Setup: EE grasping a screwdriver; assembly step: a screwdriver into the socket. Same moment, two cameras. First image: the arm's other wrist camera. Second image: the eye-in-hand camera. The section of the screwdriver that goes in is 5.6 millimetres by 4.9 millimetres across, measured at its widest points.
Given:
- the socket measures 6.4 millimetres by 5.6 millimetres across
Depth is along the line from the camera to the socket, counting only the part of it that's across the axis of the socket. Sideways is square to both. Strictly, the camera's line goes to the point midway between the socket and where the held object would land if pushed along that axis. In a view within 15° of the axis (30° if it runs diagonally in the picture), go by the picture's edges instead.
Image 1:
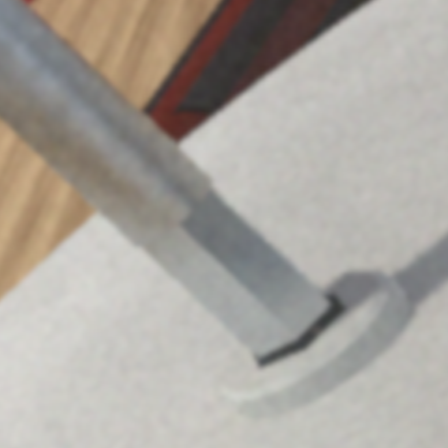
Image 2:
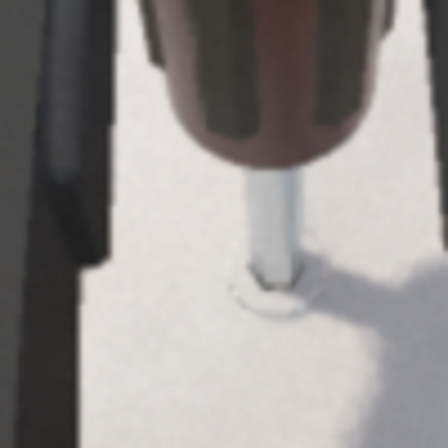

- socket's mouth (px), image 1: [297, 330]
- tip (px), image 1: [294, 327]
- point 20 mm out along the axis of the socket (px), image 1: [64, 95]
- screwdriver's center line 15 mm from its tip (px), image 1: [112, 155]
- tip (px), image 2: [276, 264]
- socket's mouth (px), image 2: [276, 265]
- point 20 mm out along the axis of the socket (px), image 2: [277, 208]
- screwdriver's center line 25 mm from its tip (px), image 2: [274, 178]
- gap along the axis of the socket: 0.3 mm
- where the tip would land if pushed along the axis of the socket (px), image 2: [276, 265]
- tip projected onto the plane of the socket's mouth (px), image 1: [297, 330]
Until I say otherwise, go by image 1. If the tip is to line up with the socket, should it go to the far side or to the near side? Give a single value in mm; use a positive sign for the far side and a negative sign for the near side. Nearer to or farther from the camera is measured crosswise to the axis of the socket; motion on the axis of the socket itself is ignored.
0.0
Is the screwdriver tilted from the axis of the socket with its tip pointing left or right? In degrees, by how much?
2 degrees right
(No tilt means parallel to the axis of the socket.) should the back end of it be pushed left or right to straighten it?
right
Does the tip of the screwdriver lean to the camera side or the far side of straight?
It leans to the camera side, by 2°.
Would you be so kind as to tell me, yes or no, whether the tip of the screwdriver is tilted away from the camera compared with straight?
No
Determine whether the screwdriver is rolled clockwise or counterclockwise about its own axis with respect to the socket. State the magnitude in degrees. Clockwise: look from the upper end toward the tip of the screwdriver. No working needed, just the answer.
0 degrees
